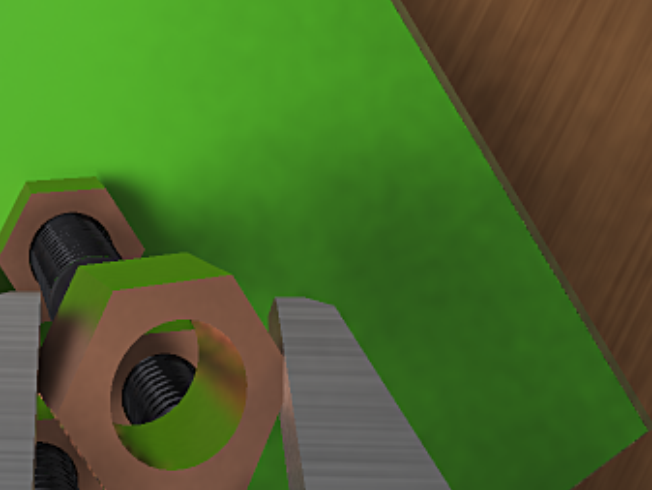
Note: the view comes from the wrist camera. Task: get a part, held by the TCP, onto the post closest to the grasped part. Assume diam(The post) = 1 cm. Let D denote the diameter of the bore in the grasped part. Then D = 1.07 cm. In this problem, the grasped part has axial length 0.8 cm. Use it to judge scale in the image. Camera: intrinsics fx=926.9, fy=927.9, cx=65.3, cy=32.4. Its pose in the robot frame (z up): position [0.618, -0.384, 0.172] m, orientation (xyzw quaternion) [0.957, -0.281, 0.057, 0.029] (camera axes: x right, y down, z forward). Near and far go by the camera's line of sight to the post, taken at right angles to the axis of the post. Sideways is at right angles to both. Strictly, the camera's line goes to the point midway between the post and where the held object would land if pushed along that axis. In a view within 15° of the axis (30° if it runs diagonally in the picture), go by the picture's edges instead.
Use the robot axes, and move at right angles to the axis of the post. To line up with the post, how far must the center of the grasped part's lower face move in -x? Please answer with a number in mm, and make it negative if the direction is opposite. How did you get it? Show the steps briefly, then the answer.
Move right ≈ -1.1 mm, along [1.00, -0.09, 0.00]
Move away from the camera ≈ 2.1 mm, along [-0.09, -1.00, 0.00]
x: -1.1 × 1.0 + 2.1 × -0.09 = -1.3 mm
Answer: +1.3
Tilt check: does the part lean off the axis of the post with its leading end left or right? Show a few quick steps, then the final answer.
Leading end at [137, 357]
10 mm back along its center line: [188, 402]
If it were straight, that would be at [166, 411]
The difference has a component of 23.9 px right
At about 14.35 px/mm, that's 23.9 / 14.35 = 1.7 mm
Its back end leans asin(1.7 / 10) = 10° that way, so its leading end points left
Answer: Left
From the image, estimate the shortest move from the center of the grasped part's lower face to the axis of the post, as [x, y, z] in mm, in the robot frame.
[-1.3, -1.9, 0.0]
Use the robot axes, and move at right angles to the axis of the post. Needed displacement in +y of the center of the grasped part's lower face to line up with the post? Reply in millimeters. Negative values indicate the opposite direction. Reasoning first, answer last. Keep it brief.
Move right ≈ -1.1 mm, along [1.00, -0.09, 0.00]
Move away from the camera ≈ 2.1 mm, along [-0.09, -1.00, 0.00]
y: -1.1 × -0.09 + 2.1 × -1.0 = -2.0 mm
Answer: -2.0
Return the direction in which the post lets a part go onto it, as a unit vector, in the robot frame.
[0.00, 0.00, -1.00]
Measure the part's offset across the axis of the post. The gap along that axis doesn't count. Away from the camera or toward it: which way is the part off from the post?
toward
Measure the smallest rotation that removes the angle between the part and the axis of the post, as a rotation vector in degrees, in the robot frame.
[-3, -9, 0]
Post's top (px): [95, 302]
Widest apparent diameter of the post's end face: 93 px
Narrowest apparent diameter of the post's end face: 89 px
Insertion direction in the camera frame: [-0.13, -0.02, 0.99]
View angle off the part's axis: 27°
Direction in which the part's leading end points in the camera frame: [-0.28, 0.03, 0.96]
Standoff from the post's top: 21.5 mm
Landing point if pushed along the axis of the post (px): [95, 280]
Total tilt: 10°
